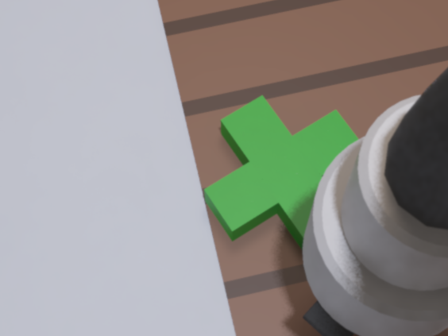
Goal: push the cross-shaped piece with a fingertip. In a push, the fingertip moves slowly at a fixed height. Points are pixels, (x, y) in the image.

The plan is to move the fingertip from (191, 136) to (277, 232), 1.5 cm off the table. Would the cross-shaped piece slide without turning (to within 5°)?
No
